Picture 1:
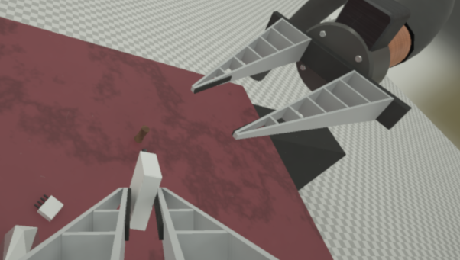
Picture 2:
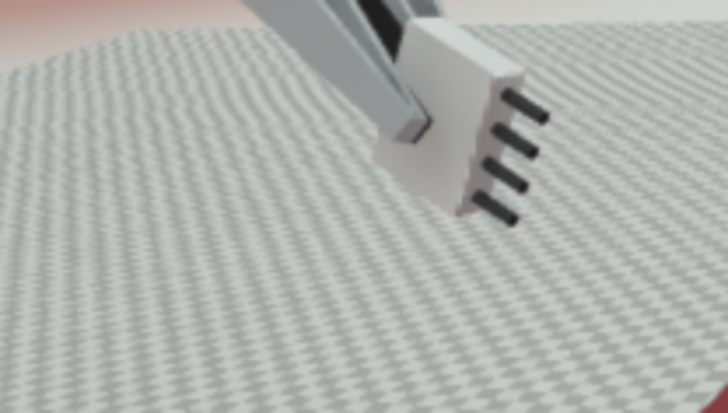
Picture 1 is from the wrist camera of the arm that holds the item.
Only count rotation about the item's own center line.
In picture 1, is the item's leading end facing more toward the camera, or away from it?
Away
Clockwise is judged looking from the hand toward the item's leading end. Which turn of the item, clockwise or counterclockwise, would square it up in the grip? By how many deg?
Counterclockwise, 15 deg
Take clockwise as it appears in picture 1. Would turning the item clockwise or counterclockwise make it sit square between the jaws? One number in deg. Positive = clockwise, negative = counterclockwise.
-15
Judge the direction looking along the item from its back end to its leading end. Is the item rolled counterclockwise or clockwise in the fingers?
Clockwise
